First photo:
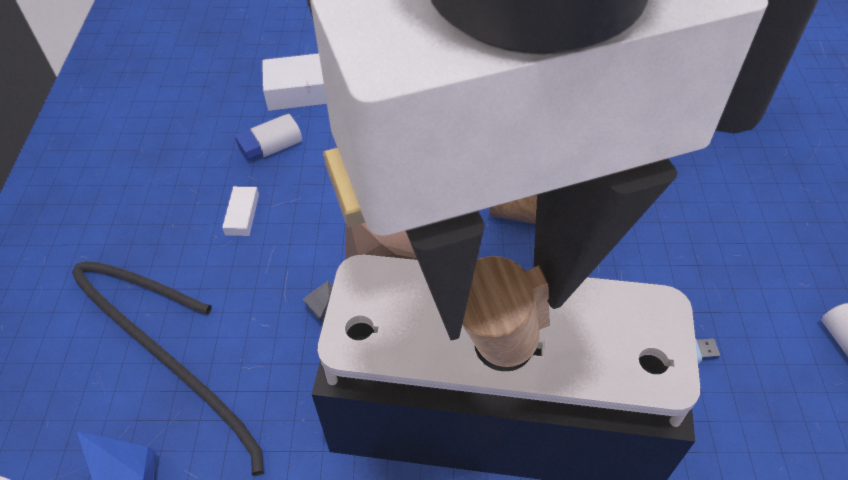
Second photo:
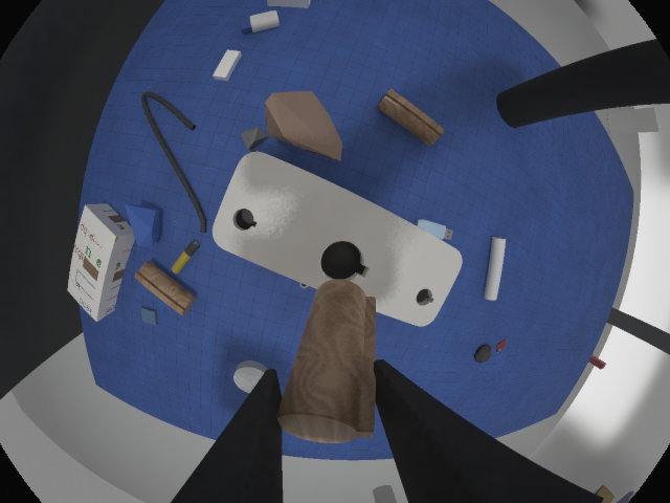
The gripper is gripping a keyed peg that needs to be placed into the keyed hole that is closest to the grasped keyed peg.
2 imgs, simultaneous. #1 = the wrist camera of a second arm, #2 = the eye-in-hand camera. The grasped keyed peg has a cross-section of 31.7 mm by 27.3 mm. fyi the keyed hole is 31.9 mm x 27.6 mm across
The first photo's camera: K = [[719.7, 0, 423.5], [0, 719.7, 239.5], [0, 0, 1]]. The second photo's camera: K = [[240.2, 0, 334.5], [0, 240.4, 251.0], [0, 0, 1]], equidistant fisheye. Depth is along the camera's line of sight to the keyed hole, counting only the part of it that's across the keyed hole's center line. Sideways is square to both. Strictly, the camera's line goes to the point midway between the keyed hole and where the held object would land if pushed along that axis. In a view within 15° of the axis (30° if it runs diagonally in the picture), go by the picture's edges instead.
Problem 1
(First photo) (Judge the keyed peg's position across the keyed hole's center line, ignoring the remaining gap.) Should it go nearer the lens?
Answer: No
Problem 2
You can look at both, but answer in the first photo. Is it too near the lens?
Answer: Yes
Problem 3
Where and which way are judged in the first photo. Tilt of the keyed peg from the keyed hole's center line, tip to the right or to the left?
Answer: Right
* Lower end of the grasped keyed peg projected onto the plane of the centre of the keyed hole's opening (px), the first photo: (501, 370)
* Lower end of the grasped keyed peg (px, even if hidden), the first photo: (506, 334)
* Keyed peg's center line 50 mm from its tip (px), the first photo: (497, 309)
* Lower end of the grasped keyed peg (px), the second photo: (340, 300)
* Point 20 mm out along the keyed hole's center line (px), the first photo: (507, 321)
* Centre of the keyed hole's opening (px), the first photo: (503, 344)
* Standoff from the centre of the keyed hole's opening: 32.7 mm
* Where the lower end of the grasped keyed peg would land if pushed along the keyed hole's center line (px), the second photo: (333, 281)
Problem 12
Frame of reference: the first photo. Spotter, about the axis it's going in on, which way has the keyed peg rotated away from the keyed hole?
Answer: Counterclockwise
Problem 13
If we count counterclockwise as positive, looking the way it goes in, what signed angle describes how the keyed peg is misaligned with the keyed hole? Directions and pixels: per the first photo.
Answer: 27°
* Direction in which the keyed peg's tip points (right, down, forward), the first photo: [0.17, 0.30, 0.94]
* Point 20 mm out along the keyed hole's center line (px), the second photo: (347, 270)
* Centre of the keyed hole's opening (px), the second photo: (342, 262)
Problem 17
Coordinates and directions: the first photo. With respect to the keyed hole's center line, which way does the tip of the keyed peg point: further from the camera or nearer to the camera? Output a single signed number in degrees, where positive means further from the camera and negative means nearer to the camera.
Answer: 21
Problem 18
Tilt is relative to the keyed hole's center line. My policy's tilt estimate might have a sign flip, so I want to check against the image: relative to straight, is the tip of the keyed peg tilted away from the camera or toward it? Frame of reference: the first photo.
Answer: The tip is tilted away from the camera.
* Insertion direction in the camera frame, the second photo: [-0.13, -0.19, 0.97]
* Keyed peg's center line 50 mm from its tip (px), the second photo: (326, 380)
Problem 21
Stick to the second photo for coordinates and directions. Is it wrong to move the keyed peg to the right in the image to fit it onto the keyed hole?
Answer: No
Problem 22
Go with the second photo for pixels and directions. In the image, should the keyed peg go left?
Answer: No
